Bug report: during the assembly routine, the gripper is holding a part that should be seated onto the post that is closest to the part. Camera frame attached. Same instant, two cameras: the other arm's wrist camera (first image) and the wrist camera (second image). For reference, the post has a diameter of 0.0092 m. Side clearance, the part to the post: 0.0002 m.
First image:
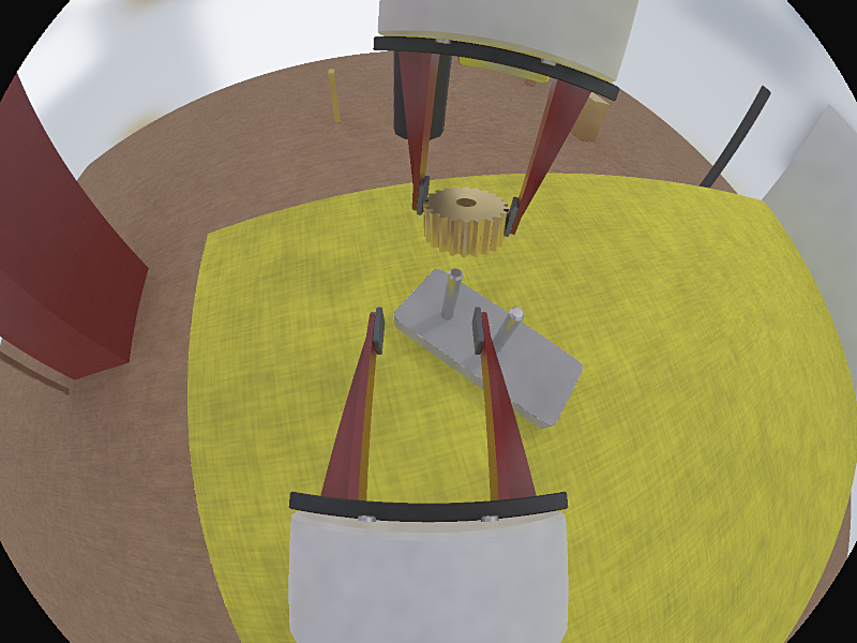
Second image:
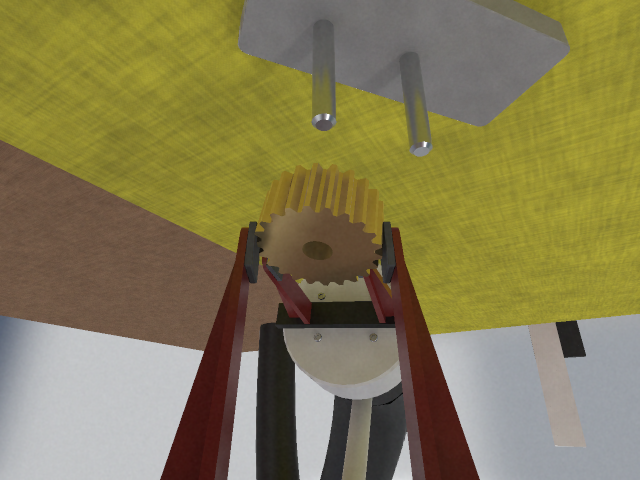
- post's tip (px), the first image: (456, 272)
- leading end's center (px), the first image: (464, 234)
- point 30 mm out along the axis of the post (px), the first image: (463, 238)
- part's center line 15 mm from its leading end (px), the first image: (465, 207)
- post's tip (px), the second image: (324, 125)
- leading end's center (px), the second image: (324, 208)
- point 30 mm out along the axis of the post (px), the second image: (324, 195)
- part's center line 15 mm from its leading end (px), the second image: (318, 243)
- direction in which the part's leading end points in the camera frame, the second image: [0.13, -0.78, 0.62]
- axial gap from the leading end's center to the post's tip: 34 mm
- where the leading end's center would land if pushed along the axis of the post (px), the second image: (324, 128)
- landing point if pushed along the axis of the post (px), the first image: (455, 274)
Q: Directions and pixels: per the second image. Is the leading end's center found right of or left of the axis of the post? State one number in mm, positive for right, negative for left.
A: 0
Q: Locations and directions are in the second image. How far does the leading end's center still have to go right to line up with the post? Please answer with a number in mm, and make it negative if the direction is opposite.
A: 0
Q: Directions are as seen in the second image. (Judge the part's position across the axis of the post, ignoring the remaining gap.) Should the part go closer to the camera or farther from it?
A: Closer
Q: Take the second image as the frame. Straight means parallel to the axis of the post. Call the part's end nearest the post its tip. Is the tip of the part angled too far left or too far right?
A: Too far right
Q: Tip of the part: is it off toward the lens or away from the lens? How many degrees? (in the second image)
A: Away from the lens, 14.1°
